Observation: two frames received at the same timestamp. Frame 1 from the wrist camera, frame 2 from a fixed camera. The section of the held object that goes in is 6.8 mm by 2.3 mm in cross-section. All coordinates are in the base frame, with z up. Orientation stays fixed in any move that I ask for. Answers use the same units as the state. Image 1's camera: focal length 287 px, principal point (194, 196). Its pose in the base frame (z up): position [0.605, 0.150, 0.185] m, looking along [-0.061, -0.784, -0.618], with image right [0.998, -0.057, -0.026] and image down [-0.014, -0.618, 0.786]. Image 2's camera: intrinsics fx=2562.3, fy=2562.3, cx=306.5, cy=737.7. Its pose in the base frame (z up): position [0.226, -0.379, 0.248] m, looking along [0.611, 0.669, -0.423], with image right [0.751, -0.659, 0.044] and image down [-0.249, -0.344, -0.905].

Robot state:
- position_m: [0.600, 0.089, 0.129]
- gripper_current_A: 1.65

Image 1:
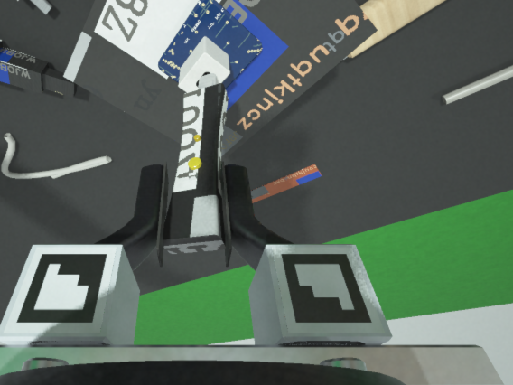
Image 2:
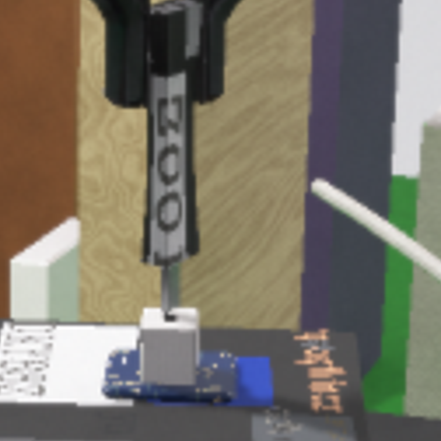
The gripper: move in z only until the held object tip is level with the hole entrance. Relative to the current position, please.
[0.000, 0.000, -0.001]
